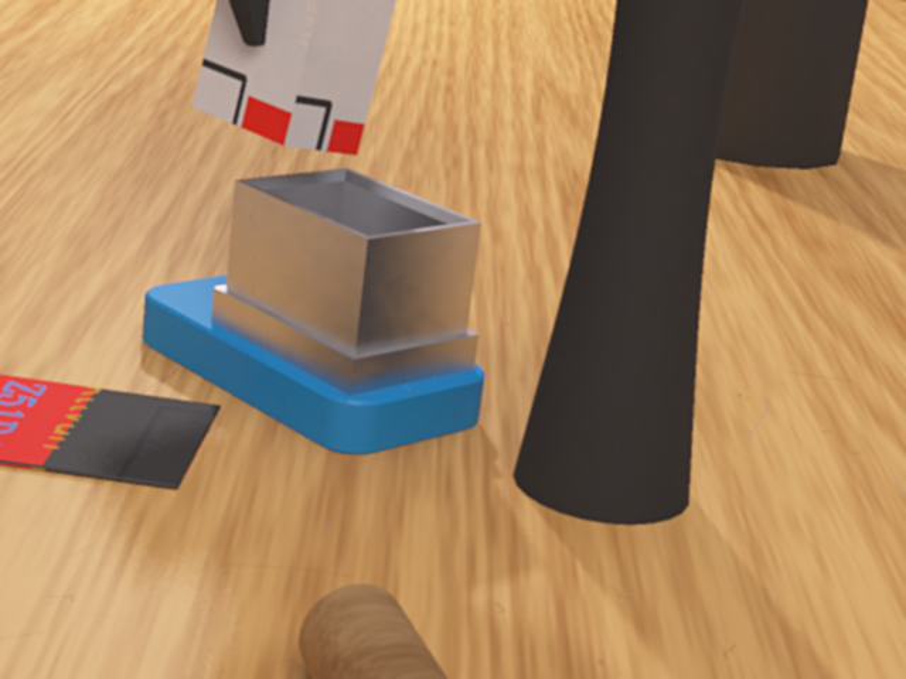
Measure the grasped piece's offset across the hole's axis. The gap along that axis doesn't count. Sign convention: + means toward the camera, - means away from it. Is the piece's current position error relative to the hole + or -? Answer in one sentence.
The error is -.
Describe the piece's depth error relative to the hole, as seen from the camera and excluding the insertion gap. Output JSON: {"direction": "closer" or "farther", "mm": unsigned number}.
{"direction": "farther", "mm": 27.6}
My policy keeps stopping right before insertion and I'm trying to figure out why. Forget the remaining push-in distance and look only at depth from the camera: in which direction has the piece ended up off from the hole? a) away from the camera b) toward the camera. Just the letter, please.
a
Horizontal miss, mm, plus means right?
-21.0 mm
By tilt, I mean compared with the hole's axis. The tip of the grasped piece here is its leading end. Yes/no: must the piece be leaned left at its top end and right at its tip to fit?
yes
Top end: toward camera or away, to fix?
toward
